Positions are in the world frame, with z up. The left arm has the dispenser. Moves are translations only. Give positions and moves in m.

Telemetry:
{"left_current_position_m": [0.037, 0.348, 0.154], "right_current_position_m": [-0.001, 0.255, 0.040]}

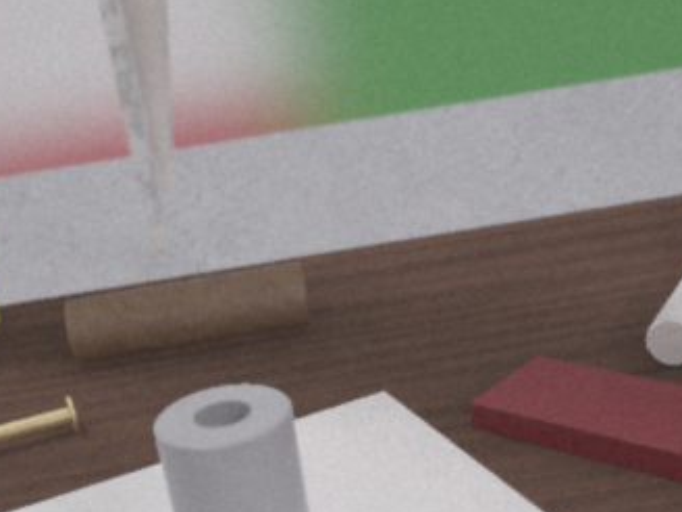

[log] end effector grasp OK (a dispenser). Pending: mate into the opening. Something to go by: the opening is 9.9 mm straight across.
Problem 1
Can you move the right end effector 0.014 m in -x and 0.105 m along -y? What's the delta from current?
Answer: [-0.014, -0.105, 0.000]
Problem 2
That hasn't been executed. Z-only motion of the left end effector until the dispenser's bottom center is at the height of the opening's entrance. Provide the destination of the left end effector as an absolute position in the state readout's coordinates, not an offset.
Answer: [0.037, 0.348, 0.113]
